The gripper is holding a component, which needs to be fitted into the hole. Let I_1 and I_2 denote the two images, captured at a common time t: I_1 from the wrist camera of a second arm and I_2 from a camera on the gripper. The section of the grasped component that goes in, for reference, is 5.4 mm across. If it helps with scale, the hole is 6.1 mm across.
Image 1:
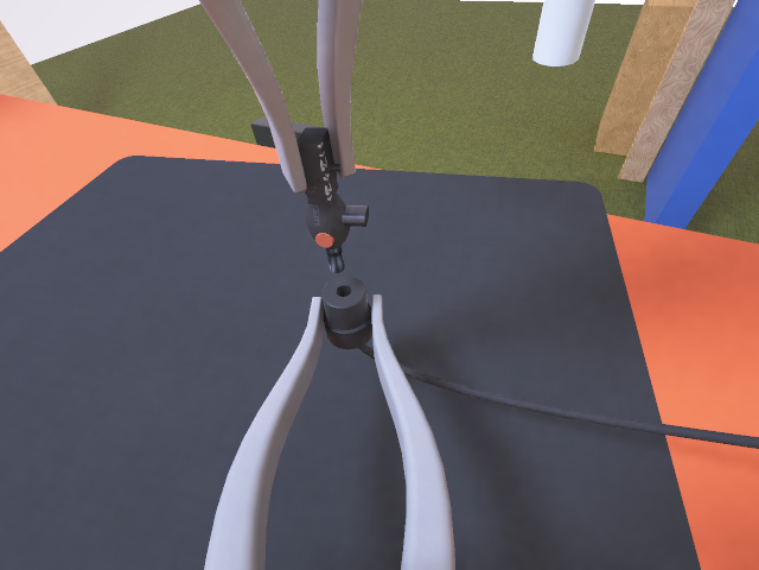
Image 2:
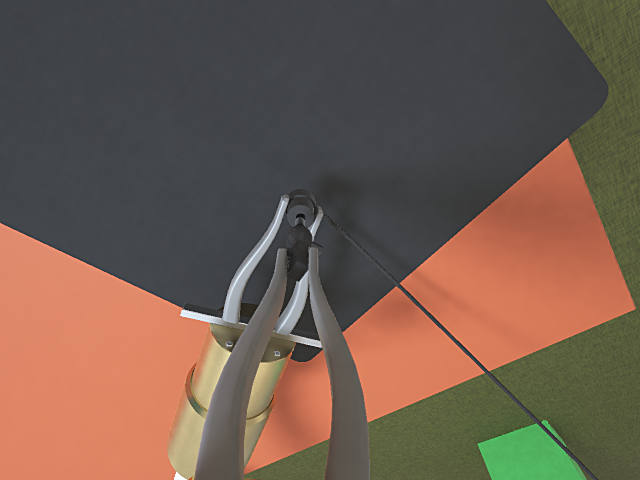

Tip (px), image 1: (337, 268)
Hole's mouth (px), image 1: (343, 290)
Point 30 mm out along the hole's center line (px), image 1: (333, 226)
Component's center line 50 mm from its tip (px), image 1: (312, 135)
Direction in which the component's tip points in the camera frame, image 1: [0.07, 0.69, 0.72]
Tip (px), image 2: (300, 221)
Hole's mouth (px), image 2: (300, 217)
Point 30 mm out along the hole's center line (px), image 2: (300, 241)
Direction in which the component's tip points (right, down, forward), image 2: [-0.02, -0.52, 0.85]
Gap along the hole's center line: 9.8 mm
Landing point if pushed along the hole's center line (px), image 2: (300, 214)
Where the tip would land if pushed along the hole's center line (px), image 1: (340, 287)
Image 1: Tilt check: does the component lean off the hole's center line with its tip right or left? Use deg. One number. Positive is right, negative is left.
1
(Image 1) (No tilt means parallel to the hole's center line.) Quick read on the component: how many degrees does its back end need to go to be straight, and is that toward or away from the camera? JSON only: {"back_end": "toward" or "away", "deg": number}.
{"back_end": "away", "deg": 2}
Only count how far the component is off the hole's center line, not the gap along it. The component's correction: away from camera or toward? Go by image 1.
Toward the camera.
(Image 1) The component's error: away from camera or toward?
Away from the camera.
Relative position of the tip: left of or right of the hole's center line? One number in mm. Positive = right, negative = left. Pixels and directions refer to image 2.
-0.4
